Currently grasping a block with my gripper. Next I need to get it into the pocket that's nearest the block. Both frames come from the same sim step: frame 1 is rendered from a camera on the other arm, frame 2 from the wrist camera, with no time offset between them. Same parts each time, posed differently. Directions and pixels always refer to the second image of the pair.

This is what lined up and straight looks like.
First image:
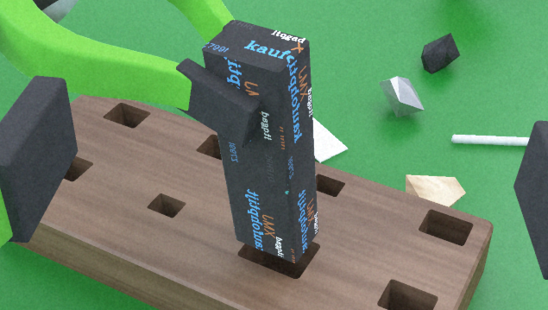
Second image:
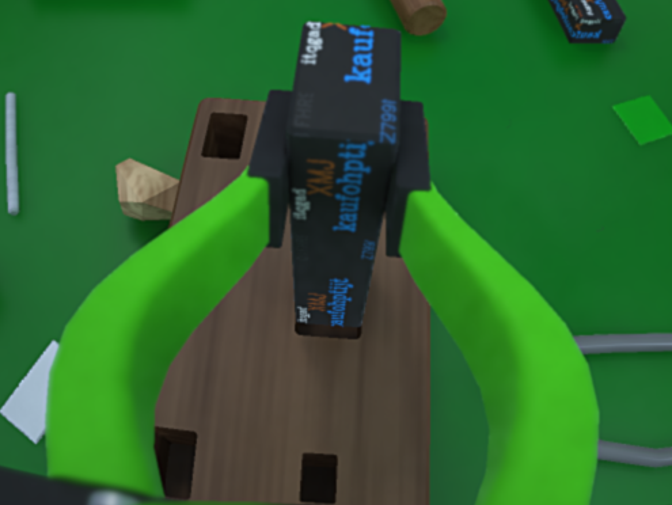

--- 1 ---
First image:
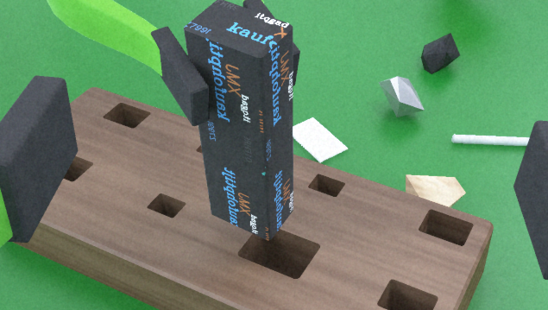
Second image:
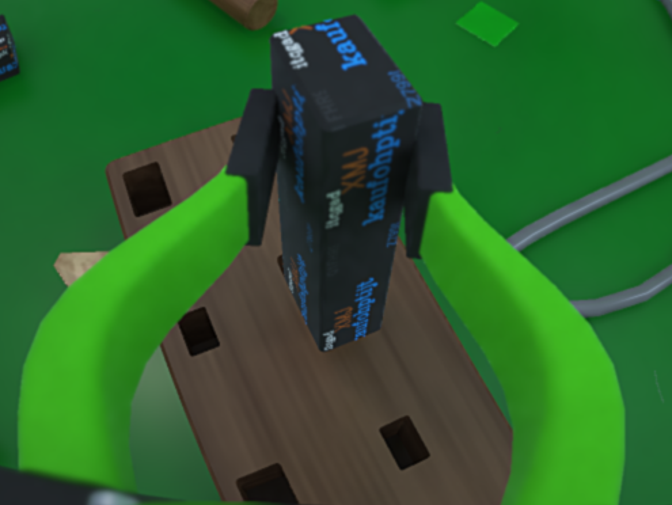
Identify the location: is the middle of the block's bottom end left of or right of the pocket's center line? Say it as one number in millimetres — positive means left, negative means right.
-3.1
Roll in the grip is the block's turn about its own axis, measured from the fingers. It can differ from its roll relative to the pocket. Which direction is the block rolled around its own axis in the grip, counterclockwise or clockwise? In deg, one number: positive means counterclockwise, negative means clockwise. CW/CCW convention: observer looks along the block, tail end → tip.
28
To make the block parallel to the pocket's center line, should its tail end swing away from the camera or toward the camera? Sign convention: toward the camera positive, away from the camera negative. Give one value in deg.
5
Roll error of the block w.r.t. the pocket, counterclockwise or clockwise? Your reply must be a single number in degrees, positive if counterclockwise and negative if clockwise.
-1
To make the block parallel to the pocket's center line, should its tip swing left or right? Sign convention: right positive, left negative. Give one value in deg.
0
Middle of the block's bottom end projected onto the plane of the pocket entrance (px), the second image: (330, 320)

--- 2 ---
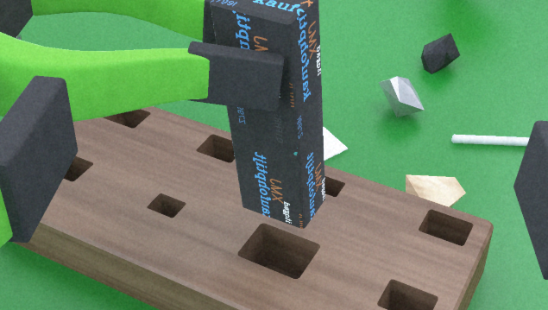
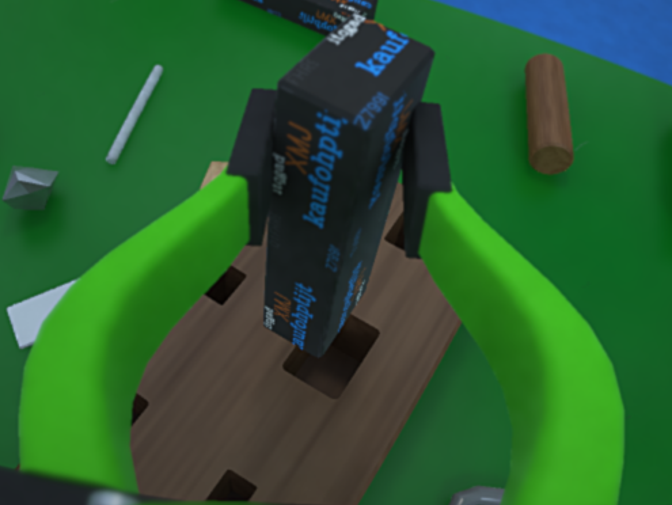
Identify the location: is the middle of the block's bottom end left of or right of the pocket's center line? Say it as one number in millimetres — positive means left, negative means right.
6.9
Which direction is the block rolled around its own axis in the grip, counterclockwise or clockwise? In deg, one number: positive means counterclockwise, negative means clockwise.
-27
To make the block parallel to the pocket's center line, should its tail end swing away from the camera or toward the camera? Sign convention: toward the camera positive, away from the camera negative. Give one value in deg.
0
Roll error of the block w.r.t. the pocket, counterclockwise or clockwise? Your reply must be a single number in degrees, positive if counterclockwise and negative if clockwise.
1
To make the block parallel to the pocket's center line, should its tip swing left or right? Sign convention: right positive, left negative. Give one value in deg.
0
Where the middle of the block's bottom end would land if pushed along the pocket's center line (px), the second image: (310, 338)

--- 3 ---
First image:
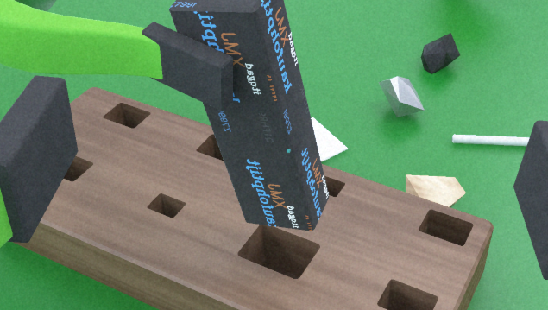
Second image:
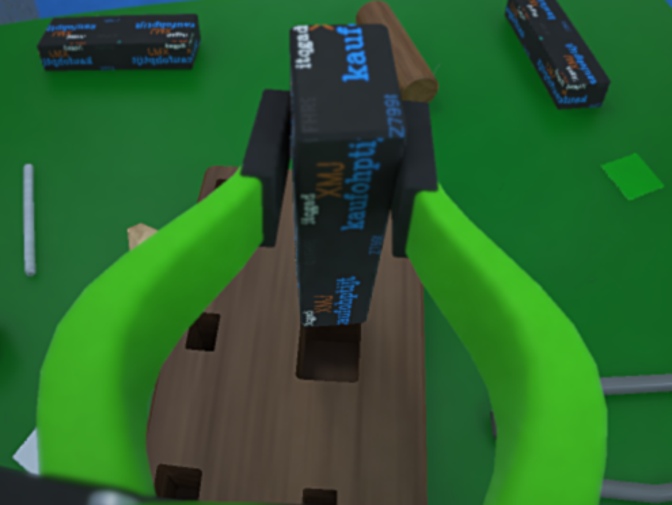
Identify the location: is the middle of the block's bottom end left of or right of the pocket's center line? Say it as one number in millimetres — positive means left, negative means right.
-0.1
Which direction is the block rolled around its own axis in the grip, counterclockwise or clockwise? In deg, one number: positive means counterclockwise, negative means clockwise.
9
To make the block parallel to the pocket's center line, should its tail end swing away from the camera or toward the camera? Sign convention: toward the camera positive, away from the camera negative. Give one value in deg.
-8
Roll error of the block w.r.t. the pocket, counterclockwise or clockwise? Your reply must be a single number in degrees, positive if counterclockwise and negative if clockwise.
9
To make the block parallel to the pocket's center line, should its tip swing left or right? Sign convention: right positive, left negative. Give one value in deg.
2
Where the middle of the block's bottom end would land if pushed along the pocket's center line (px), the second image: (329, 324)

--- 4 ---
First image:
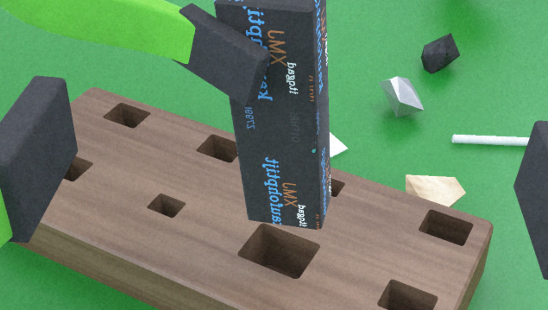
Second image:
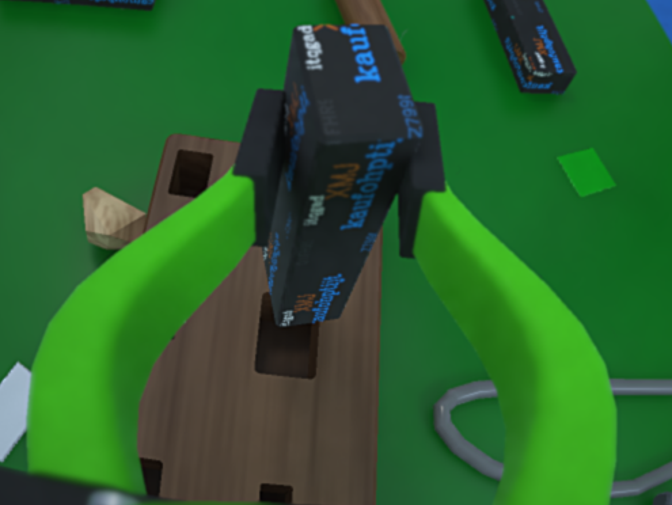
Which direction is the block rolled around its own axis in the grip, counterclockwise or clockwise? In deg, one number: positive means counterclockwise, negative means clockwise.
16
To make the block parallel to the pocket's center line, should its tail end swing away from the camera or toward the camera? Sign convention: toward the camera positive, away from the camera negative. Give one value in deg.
0
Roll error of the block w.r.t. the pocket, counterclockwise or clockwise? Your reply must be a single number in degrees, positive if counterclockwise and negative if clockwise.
16
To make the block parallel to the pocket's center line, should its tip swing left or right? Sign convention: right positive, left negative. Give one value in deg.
0
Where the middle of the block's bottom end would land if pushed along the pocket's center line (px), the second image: (290, 314)

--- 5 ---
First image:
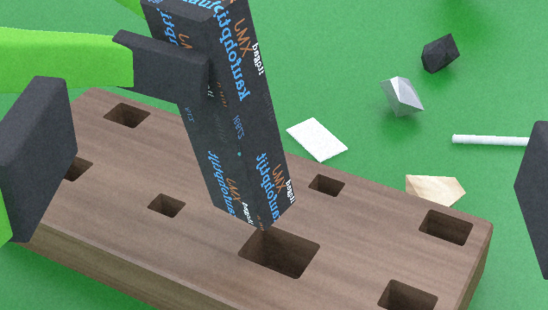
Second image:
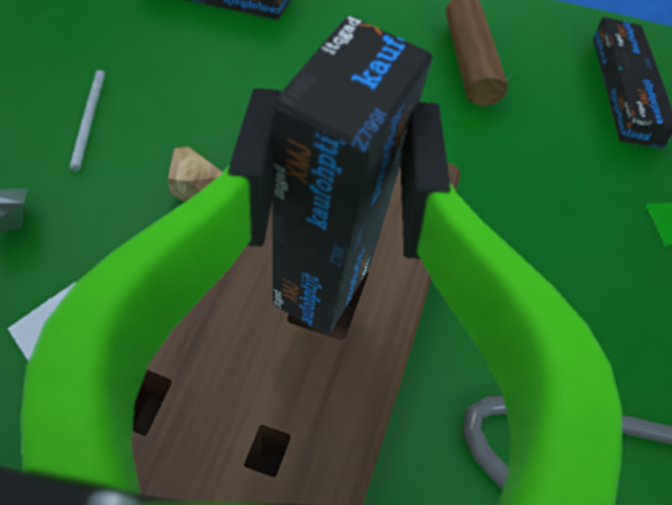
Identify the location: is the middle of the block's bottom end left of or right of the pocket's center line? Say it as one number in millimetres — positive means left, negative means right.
2.1
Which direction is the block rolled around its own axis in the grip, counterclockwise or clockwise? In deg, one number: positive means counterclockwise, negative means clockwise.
-25
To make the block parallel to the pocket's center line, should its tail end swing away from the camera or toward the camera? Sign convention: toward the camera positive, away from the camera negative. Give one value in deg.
-6
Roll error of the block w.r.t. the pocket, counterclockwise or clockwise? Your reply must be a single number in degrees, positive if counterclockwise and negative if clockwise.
-10
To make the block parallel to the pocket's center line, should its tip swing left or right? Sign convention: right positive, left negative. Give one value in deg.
1
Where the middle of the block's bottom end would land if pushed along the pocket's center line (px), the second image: (318, 318)
